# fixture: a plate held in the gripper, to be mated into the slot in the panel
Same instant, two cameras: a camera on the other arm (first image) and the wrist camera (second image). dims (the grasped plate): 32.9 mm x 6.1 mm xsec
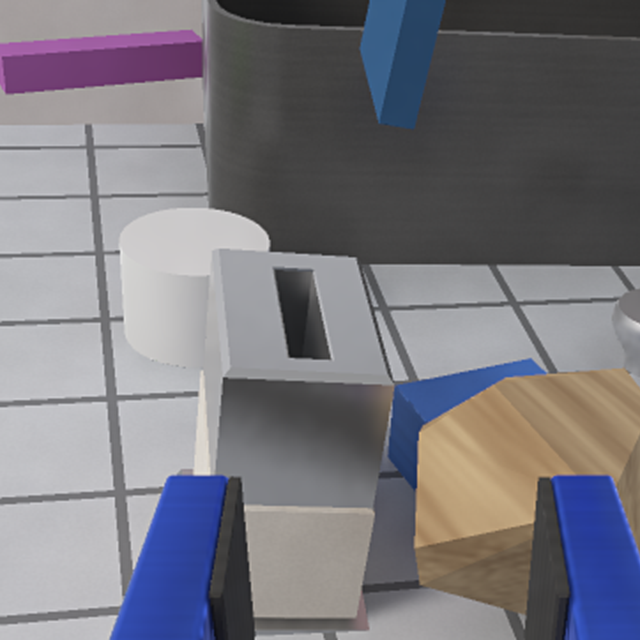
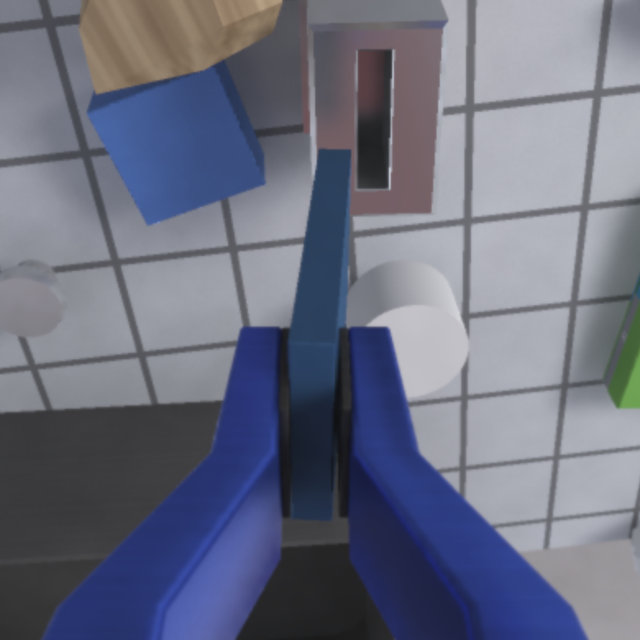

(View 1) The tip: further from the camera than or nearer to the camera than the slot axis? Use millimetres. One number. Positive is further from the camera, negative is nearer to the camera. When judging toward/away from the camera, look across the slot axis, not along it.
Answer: +4
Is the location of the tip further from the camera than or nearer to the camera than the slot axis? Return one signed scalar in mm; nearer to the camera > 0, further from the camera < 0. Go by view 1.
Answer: -4
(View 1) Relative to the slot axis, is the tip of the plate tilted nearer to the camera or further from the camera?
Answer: further
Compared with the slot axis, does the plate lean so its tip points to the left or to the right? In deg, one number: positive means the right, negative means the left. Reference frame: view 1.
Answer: -4
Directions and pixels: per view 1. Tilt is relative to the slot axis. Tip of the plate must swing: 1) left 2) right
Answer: 2
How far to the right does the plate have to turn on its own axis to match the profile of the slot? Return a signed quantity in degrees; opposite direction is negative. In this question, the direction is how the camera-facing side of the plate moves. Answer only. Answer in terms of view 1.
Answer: +2
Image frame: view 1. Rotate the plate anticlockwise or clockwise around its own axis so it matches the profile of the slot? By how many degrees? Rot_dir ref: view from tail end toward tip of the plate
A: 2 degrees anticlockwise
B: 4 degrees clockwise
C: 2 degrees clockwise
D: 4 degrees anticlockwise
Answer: A
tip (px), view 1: (385, 87)
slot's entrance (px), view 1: (301, 311)
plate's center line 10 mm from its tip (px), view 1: (397, 32)
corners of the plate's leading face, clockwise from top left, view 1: (359, 49), (391, 55), (413, 130), (378, 124)
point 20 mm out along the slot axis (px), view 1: (313, 217)
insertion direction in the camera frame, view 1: [-0.15, 0.78, 0.60]
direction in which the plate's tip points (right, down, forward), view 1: [-0.22, 0.75, 0.62]
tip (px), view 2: (333, 226)
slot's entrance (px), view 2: (373, 123)
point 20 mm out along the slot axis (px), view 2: (378, 160)
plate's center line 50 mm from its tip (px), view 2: (317, 379)
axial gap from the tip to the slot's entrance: 45 mm
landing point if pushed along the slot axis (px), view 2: (330, 133)
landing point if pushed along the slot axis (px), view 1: (352, 308)
